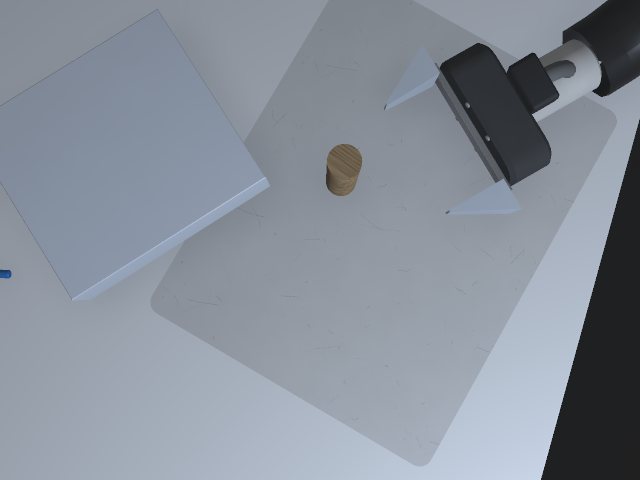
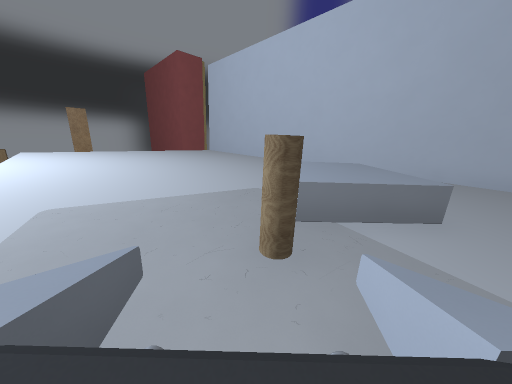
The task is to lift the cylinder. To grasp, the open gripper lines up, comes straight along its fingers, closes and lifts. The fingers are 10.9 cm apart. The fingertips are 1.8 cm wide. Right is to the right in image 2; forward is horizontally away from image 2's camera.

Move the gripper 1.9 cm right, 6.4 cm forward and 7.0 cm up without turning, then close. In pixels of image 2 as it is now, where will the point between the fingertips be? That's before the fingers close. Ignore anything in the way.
[283, 127]

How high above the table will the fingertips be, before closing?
10.1 cm

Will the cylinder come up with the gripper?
Yes

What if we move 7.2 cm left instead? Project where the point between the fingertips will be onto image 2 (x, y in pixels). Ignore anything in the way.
[107, 259]

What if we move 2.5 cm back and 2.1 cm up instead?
[250, 259]

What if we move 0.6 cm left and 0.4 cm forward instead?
[238, 259]
